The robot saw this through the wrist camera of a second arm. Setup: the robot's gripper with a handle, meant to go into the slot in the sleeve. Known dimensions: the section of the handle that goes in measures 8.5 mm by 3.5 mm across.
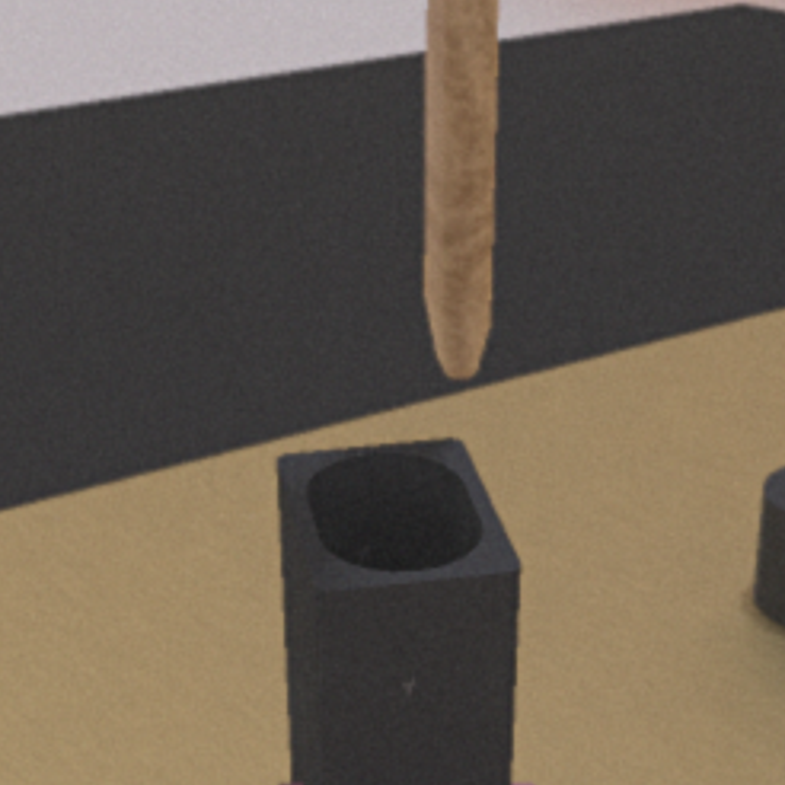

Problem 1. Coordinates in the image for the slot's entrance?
(393, 509)

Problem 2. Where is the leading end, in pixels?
(455, 363)

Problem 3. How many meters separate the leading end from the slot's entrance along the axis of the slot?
0.0014 m

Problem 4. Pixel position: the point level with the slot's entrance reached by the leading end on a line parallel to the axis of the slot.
(455, 381)

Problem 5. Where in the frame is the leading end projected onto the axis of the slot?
(393, 490)

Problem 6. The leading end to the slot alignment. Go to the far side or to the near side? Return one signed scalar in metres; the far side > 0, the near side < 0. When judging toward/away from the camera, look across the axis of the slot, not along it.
-0.0186

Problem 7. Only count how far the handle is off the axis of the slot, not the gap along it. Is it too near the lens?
No

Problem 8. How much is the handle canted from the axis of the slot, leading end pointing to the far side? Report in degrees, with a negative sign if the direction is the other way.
0

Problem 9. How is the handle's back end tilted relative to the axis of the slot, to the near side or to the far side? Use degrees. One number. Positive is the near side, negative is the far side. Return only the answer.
0
